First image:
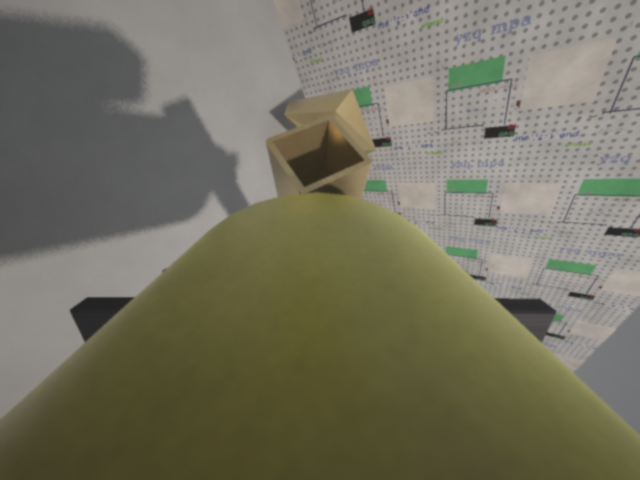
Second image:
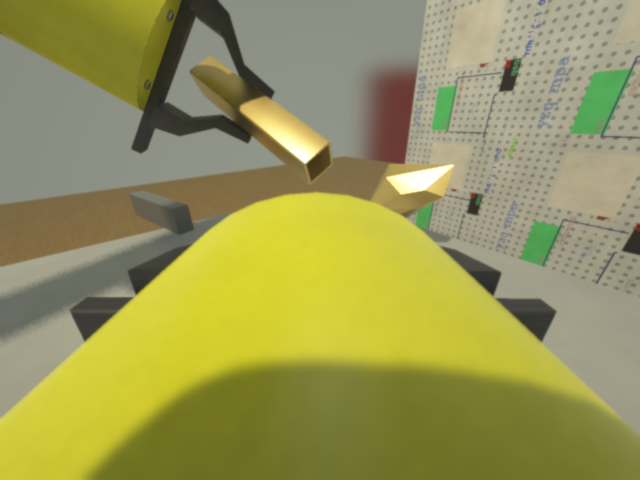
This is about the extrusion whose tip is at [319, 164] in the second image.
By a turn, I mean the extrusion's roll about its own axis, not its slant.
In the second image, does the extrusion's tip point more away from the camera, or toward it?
toward
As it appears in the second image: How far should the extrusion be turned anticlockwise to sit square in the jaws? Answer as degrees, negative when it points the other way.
30
